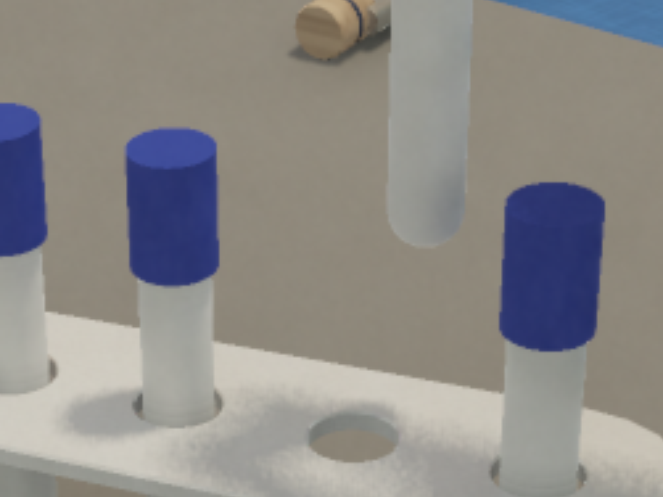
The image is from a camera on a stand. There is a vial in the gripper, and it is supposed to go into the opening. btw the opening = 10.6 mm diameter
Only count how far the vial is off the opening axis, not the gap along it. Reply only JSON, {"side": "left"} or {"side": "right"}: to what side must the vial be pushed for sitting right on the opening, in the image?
{"side": "left"}

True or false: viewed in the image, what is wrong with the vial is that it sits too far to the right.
True

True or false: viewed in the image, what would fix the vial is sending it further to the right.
False

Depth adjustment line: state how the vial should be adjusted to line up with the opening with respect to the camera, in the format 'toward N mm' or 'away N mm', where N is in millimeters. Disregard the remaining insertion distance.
toward 6 mm
